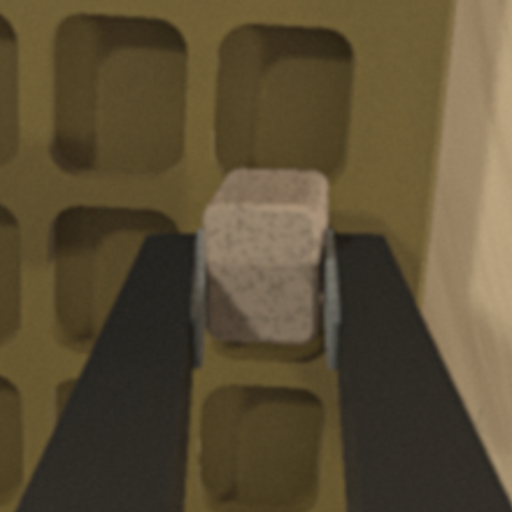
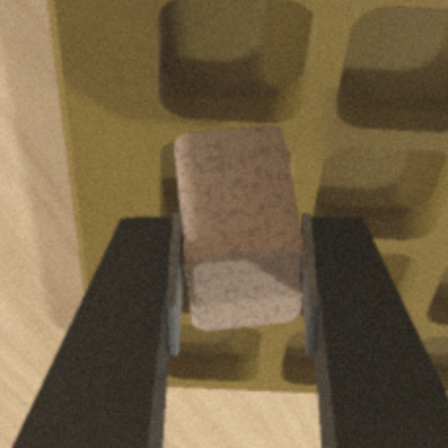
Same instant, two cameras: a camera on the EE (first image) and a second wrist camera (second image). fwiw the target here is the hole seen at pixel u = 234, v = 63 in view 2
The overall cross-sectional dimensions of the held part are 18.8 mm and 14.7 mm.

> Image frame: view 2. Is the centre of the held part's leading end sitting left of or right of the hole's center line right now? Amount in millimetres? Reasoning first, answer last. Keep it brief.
Leading end at (229, 167), hole at (234, 63)
Gap along the axis ≈ 8.3 mm
Pushed straight in, it lands at (231, 120)
Its miss has a component of 1.3 px left
Scale that way ≈ 7.22 px/mm
Offset = 1.3 / 7.22 = 0.2 mm
=> Left, 0.2 mm

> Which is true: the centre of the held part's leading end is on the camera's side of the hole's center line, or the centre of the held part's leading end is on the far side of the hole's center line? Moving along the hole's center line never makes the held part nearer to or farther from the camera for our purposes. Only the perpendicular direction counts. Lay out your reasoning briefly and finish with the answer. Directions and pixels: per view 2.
View 2: leading end at (229, 167), hole at (234, 63)
View 1: leading end at (276, 231), hole at (271, 290)
Let g be the gap along the axis, d the offset away from view 2's camera, and s the offset to the right in view 2
s ≈ -0.2 mm
In view 2 it looks 14.3 mm out along the axis: 0.74 g + 0.67 d = 14.3
In view 1 it looks -8.5 mm out along the axis: 0.34 g - 0.94 d - 0.1 s = -8.5
Solving: g = 8.4 mm, d = 12.1 mm
=> Far side

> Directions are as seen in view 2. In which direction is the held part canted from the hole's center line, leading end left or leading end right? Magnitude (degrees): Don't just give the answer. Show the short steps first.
Leading end at (229, 167)
20 mm back along its center line: (246, 291)
If it were straight, that would be at (225, 292)
The difference has a component of 21.1 px right
At about 7.75 px/mm, that's 21.1 / 7.75 = 2.7 mm
Its tail end leans asin(2.7 / 20) = 8° that way, so its leading end points left
=> Left, 8°
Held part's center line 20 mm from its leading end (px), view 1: (260, 275)
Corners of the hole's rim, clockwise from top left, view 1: (209, 211), (342, 218), (330, 364), (203, 358)
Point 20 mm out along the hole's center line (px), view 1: (275, 338)
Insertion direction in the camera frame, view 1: [-0.02, -0.31, 0.95]
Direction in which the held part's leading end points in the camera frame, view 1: [0.12, -0.30, 0.95]
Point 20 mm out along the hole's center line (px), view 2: (230, 184)
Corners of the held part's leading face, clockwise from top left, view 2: (178, 133), (278, 123), (275, 198), (185, 207)
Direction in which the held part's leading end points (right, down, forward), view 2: [-0.12, -0.84, 0.54]
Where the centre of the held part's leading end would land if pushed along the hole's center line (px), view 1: (275, 216)
